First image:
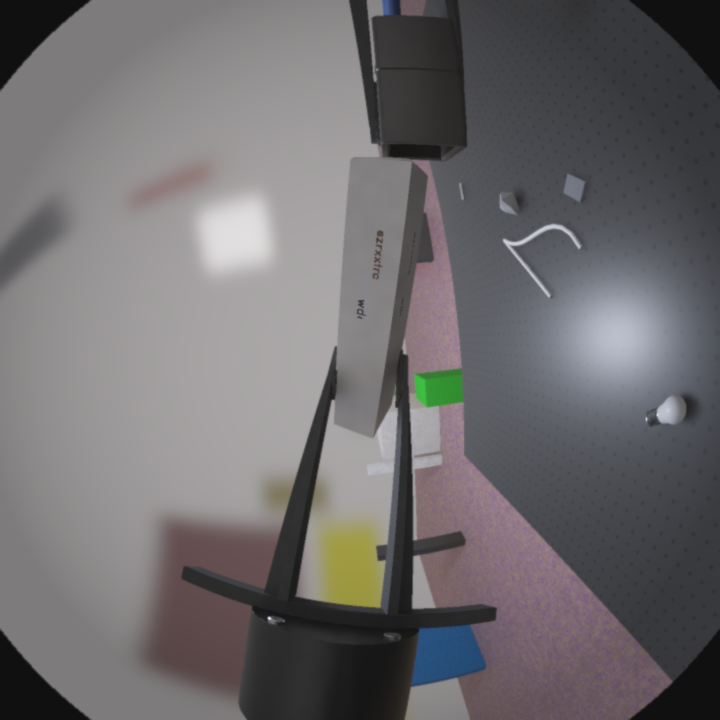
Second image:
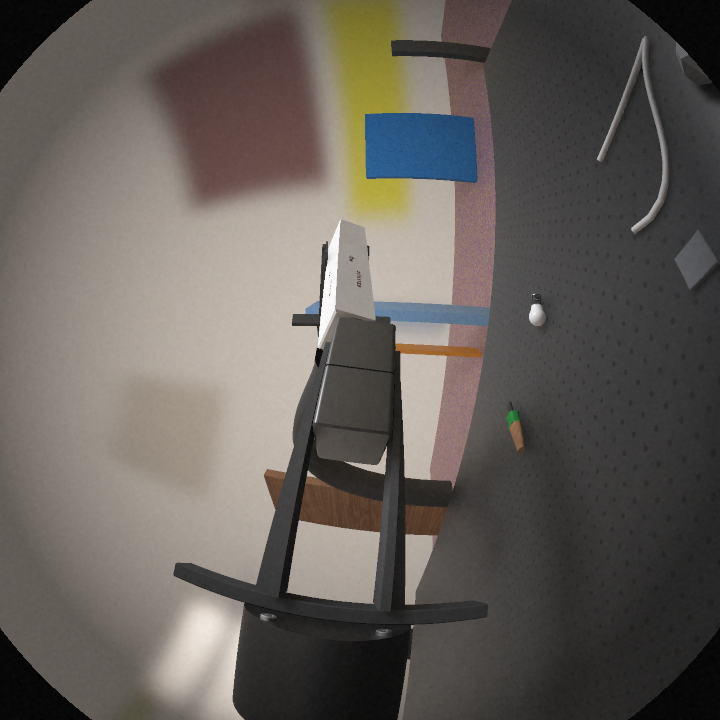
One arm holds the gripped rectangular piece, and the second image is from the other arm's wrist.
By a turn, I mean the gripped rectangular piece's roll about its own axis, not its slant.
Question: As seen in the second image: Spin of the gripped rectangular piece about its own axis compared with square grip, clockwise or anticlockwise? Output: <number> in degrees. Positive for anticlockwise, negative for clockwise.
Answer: -18
